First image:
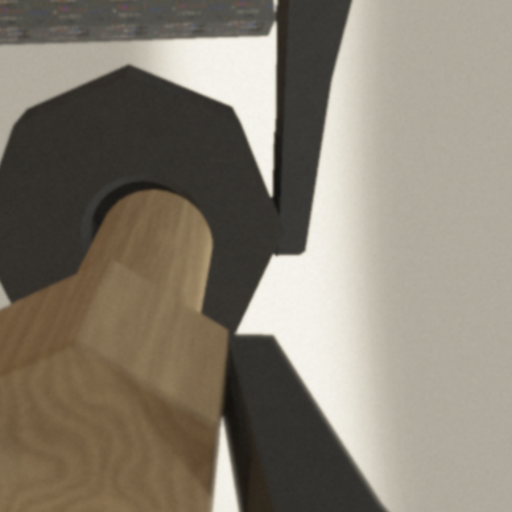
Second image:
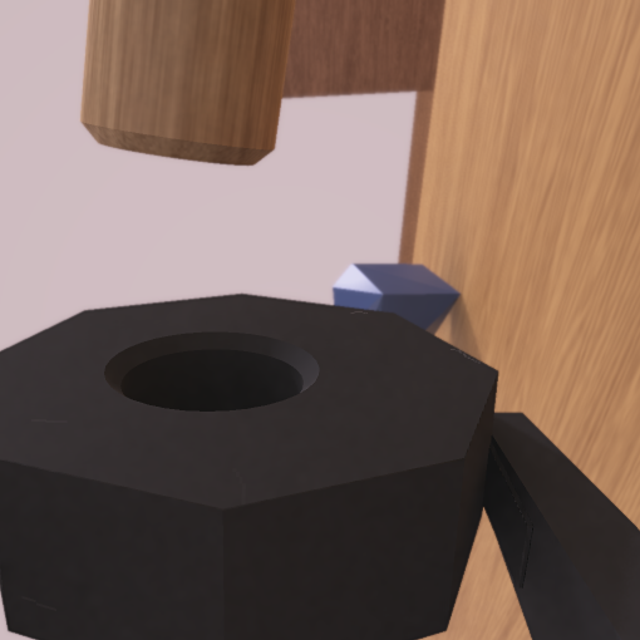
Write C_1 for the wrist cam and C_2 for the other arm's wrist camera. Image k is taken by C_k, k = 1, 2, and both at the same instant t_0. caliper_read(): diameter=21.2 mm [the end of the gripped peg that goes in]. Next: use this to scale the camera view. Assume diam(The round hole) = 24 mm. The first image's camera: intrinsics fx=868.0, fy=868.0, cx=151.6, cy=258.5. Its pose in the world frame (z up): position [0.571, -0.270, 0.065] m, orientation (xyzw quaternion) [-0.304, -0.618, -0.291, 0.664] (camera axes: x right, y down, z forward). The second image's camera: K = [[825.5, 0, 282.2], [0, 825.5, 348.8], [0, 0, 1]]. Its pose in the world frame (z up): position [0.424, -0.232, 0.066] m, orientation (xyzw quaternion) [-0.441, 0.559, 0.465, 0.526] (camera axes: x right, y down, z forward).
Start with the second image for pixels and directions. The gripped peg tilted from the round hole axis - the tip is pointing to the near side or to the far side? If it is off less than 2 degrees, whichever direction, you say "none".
near side
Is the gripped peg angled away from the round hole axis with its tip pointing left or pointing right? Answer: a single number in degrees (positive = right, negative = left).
-8
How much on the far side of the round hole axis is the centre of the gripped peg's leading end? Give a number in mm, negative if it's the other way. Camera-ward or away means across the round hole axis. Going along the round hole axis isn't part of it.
-7.8
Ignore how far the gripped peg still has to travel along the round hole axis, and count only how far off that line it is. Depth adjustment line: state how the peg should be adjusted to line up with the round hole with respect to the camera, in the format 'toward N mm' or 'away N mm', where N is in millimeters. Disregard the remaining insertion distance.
away 7.8 mm
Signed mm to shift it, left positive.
-3.8 mm
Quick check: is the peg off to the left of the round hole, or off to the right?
It's off to the left.
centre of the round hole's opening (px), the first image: (142, 235)
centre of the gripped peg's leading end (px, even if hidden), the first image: (156, 239)
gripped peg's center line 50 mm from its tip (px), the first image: (111, 375)
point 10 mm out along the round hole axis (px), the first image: (142, 249)
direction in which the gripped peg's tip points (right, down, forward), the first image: [0.13, -0.40, 0.91]
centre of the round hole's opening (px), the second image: (212, 366)
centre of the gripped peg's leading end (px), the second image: (177, 153)
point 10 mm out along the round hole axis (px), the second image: (211, 293)
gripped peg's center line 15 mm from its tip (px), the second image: (192, 8)
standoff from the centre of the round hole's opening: 28.5 mm
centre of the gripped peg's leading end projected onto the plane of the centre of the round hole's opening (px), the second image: (183, 391)
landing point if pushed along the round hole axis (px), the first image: (156, 200)
